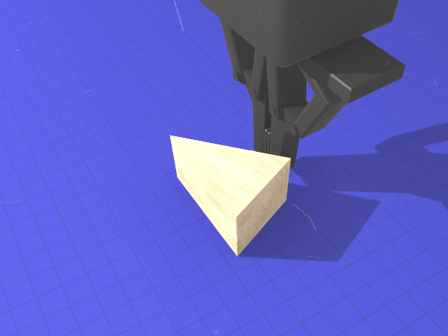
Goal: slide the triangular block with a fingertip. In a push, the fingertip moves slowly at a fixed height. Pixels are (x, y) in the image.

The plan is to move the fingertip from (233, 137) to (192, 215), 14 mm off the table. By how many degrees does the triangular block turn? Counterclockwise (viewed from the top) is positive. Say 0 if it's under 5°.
65
